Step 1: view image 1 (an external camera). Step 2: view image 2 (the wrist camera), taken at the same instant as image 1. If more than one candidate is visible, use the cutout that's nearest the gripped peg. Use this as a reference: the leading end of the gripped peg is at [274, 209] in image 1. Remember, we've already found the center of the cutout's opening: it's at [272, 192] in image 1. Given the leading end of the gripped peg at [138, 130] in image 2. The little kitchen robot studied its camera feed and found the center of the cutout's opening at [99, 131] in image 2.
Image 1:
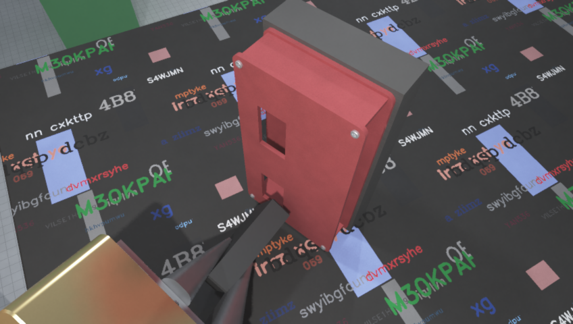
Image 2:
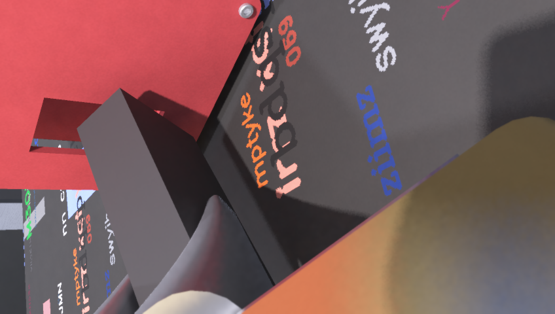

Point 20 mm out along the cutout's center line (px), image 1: [256, 210]
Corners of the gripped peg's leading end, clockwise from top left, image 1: [260, 204], [274, 199], [289, 213], [273, 217]
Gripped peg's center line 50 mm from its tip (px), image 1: [234, 256]
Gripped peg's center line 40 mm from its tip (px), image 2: [178, 218]
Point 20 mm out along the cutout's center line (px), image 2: [113, 172]
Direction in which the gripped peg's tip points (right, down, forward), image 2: [-0.45, -0.66, 0.60]
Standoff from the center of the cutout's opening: 6.9 mm
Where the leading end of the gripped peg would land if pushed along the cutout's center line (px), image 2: [132, 117]
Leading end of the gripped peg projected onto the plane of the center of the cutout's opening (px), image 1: [279, 203]

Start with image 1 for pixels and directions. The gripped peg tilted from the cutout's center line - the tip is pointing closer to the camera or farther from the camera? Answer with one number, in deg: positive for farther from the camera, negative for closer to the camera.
-0.8

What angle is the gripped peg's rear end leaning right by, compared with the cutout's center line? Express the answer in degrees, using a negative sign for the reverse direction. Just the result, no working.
2.0

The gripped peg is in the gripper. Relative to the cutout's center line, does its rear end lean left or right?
Right

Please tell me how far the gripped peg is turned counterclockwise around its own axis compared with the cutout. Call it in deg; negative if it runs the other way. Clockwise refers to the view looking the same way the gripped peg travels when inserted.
-27.6

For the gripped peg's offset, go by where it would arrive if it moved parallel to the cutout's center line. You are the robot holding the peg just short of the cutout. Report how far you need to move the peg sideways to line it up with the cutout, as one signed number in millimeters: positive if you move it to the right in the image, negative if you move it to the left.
-9.8 mm

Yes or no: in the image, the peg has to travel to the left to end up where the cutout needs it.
Yes

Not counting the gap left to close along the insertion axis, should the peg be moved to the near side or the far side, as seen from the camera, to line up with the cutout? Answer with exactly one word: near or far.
near

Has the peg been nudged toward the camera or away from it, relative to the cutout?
Away from it

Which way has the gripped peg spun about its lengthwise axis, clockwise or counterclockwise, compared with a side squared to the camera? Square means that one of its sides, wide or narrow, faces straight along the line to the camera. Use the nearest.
Clockwise

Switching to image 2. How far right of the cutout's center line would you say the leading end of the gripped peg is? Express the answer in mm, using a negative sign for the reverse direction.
11.9

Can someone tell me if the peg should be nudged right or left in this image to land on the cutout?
It should be nudged left.
